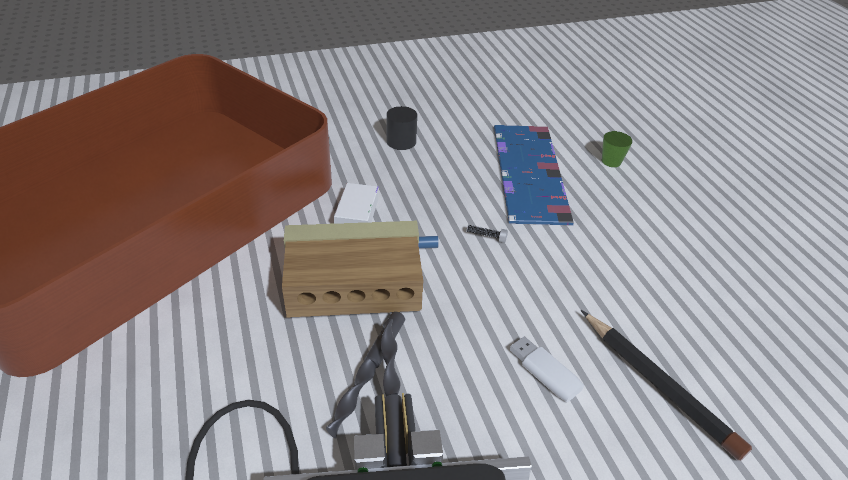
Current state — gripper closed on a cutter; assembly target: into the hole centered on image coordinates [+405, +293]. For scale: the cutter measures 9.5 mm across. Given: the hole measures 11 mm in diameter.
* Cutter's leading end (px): [387, 323]
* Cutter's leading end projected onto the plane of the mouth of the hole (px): [386, 300]
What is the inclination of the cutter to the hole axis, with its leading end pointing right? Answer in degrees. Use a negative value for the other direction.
1
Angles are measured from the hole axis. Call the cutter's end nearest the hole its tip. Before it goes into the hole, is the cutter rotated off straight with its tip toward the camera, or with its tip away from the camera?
It's rotated with its tip toward the camera.
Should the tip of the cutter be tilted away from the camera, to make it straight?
Yes
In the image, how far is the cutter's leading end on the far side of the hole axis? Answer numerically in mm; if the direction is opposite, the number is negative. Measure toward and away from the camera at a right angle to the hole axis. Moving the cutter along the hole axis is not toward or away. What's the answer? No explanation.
4
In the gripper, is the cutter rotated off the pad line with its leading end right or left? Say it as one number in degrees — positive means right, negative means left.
0
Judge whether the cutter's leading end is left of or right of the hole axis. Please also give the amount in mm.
12 mm left
